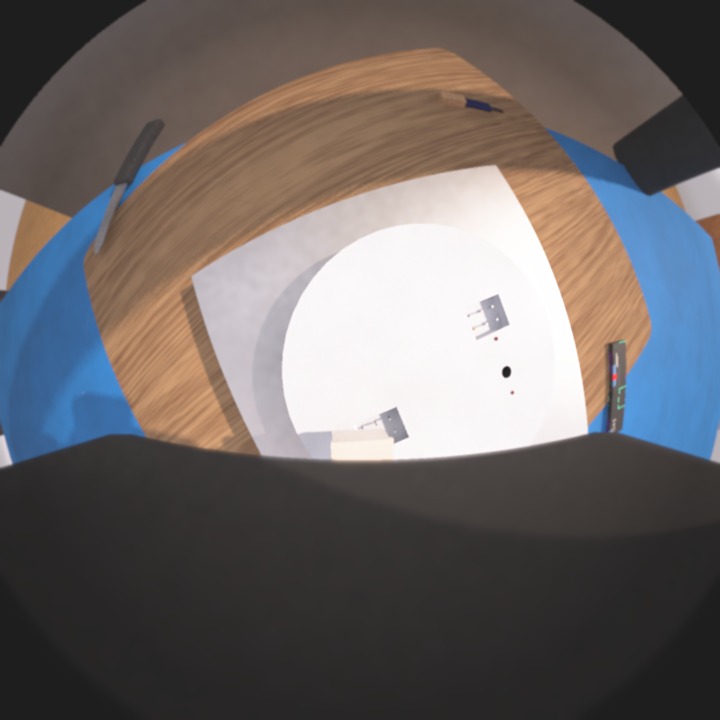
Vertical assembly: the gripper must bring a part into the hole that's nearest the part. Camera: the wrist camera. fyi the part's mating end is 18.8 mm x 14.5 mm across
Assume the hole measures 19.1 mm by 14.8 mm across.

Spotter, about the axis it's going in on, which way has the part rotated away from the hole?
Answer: Clockwise
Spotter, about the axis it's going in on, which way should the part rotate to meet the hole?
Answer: Counterclockwise
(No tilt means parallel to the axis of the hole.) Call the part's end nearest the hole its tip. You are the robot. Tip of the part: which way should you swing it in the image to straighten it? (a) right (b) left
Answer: a
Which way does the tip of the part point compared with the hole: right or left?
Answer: Left
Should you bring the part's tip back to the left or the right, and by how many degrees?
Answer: The right, 7°
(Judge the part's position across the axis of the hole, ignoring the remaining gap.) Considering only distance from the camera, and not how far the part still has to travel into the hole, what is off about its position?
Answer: It is too far from the camera
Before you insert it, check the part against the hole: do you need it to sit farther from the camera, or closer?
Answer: Closer
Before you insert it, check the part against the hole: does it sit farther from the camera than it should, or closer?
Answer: Farther
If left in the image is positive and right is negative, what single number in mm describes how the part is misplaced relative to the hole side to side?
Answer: +10.3 mm
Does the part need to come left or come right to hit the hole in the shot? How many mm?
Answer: Right, 10.3 mm
